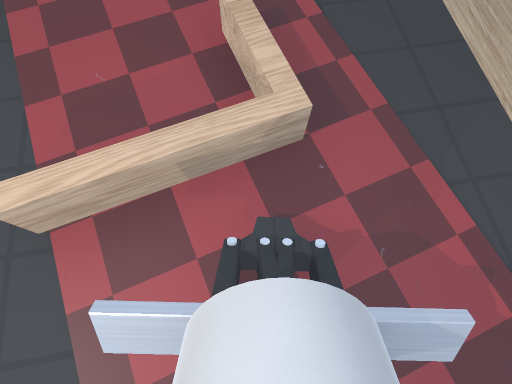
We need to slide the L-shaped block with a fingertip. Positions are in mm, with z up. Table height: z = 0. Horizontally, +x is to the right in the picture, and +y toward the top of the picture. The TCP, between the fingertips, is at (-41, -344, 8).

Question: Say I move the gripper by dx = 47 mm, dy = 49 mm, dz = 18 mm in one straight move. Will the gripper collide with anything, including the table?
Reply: No.

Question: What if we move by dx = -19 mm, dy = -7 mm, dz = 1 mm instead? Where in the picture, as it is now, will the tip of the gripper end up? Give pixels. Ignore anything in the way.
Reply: (236, 238)

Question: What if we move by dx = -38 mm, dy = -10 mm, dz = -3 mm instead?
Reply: (201, 246)

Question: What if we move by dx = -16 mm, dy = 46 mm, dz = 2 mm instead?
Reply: (244, 148)
